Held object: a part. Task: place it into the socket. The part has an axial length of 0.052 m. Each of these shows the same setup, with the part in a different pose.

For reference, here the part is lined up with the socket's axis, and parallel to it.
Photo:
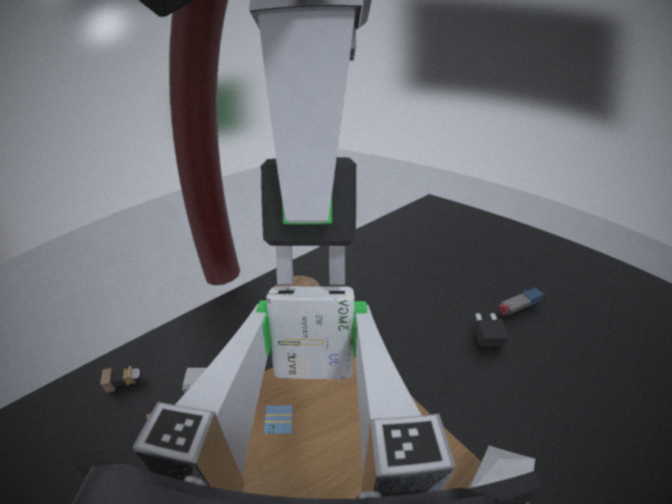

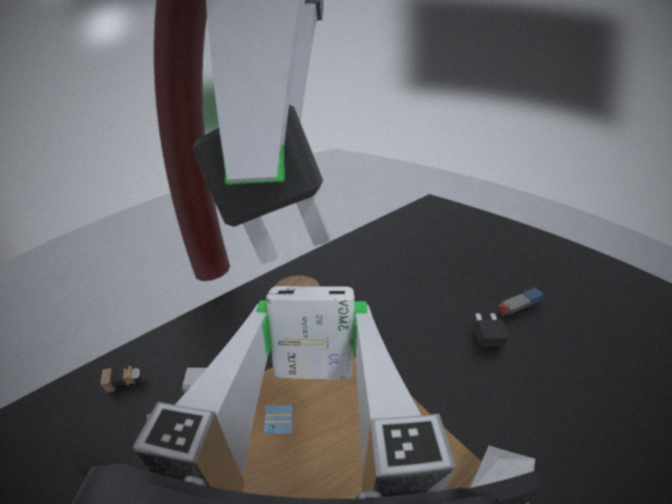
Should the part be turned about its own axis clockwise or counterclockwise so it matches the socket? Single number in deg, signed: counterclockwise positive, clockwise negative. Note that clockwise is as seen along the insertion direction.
+6
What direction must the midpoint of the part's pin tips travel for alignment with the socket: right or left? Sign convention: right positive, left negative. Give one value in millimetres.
+5.7
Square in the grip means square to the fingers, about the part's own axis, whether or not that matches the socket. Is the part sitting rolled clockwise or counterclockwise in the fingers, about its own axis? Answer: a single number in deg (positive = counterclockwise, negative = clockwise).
-7
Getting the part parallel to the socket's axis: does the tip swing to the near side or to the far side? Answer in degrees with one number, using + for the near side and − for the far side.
+4
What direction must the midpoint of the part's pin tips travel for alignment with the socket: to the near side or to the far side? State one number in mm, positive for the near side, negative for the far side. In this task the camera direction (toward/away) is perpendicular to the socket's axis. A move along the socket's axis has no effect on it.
-12.2
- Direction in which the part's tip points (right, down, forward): [0.35, 0.88, 0.33]

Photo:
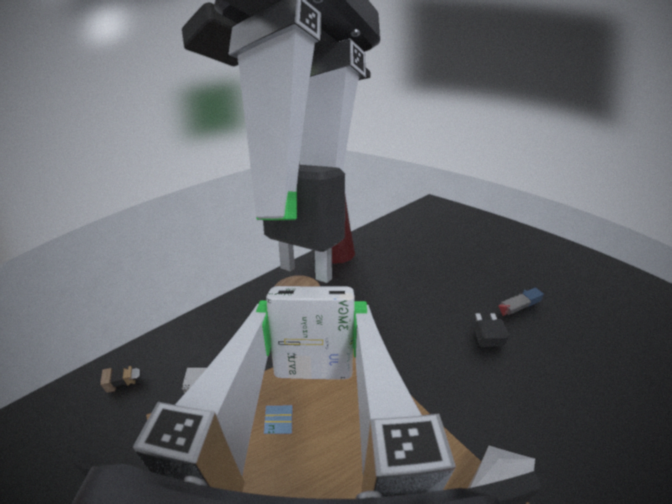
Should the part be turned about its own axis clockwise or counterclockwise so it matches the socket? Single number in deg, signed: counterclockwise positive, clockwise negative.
+31
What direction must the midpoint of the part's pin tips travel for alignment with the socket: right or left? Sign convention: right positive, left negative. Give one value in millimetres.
+2.7
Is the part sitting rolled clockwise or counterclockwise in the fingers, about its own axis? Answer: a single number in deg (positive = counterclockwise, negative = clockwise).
+1
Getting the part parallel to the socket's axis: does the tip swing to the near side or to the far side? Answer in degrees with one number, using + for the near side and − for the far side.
+10
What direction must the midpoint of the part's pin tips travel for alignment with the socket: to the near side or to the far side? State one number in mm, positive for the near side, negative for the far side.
+20.6
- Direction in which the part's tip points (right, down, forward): [0.00, 0.91, 0.41]

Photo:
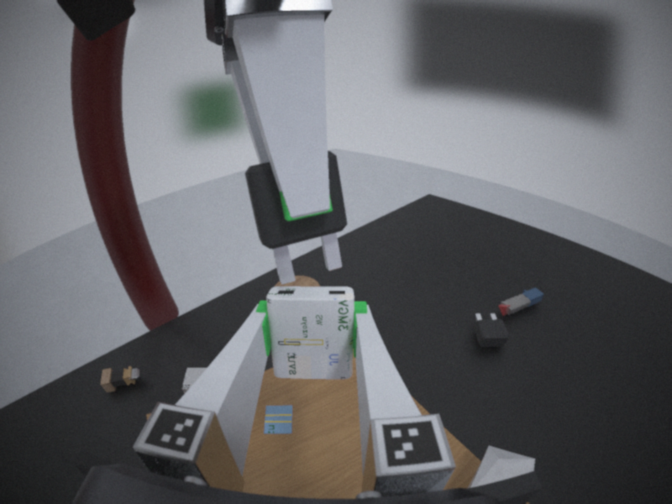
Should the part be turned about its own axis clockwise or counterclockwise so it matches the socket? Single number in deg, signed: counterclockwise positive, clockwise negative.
-20
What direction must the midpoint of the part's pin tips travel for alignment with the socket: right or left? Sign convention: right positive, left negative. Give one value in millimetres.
-0.2
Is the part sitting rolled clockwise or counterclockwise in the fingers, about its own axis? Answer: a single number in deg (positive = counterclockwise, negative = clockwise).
-1
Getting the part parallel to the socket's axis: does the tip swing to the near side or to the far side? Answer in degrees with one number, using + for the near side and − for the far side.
+4
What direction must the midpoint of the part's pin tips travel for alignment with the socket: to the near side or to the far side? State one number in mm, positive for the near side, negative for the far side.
+7.6
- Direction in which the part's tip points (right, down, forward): [0.16, 0.93, 0.32]

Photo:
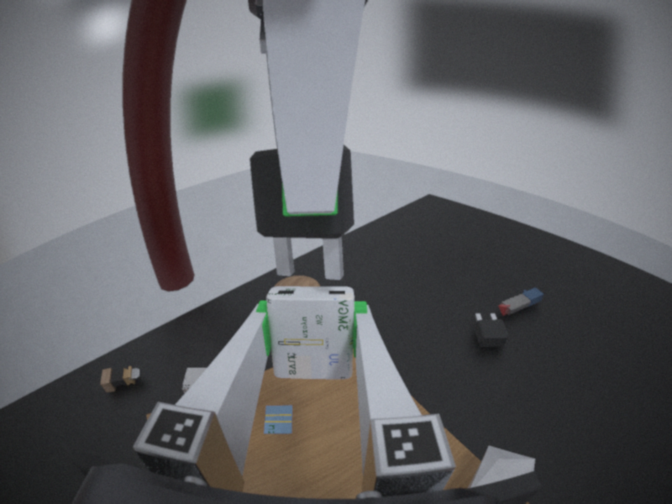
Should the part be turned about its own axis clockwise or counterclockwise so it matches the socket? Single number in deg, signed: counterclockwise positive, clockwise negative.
+19
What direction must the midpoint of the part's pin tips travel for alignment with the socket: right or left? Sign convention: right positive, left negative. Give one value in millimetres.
+0.6
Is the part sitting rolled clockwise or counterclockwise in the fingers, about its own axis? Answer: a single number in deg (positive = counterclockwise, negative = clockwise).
-30
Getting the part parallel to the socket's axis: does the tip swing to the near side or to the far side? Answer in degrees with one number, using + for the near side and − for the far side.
+3
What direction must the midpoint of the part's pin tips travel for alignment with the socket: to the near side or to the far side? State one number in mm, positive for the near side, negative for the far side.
-2.7
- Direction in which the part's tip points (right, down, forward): [0.06, 0.96, 0.29]

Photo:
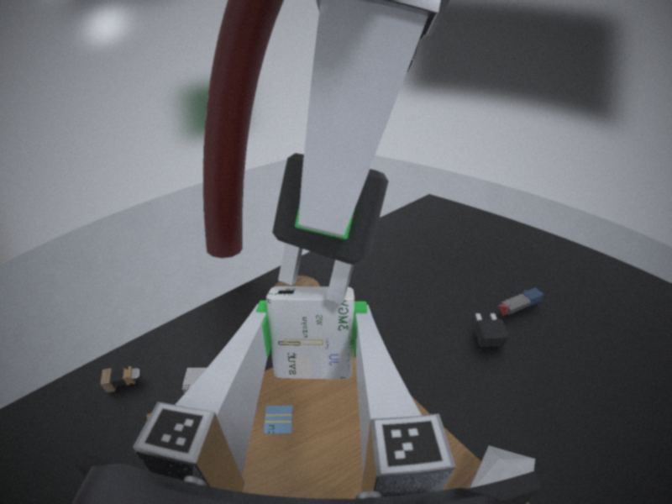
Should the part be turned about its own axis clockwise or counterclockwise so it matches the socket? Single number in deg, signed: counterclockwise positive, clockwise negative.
+21
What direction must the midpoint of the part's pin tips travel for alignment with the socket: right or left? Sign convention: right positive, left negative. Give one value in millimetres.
+0.4
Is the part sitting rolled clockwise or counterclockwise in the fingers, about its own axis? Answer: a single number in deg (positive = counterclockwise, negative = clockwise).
-17
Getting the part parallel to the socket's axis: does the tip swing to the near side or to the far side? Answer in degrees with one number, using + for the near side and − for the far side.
+2
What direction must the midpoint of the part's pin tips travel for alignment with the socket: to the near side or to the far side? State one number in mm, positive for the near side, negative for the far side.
-7.2
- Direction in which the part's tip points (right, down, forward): [-0.23, 0.94, 0.25]

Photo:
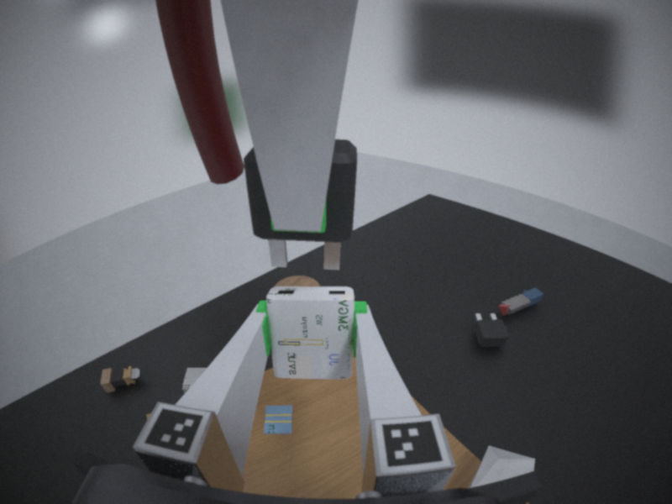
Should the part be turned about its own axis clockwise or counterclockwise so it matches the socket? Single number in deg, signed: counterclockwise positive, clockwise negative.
+2
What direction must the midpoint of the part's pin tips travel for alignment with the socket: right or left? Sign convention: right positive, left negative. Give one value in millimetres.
+2.1
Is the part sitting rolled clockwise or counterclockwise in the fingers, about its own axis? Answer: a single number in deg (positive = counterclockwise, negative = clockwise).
0
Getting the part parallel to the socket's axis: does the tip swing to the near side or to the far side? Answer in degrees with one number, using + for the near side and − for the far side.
+24
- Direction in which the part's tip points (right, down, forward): [-0.03, 0.79, 0.61]

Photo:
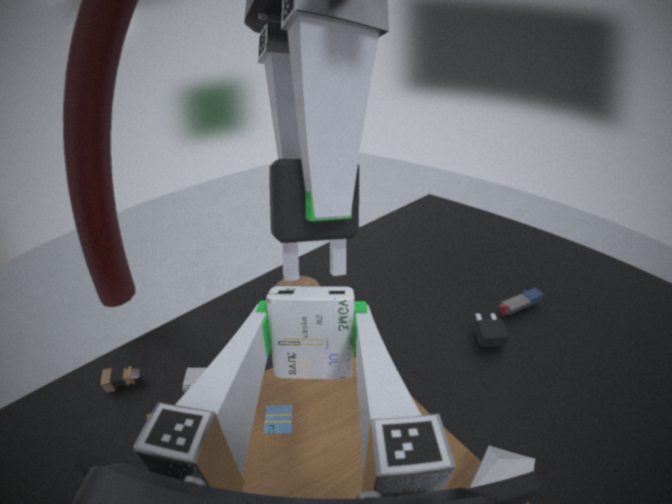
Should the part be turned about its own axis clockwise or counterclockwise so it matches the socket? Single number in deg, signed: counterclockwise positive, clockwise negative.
-19
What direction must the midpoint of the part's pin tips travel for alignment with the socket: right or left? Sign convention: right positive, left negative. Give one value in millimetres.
-1.8
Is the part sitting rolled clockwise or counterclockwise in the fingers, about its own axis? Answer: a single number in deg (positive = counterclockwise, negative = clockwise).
-8
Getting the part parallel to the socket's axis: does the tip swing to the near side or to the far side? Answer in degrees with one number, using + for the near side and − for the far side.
0
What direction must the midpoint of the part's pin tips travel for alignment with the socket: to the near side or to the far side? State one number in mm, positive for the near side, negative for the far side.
+8.8
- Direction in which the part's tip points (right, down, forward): [0.00, 0.97, 0.24]
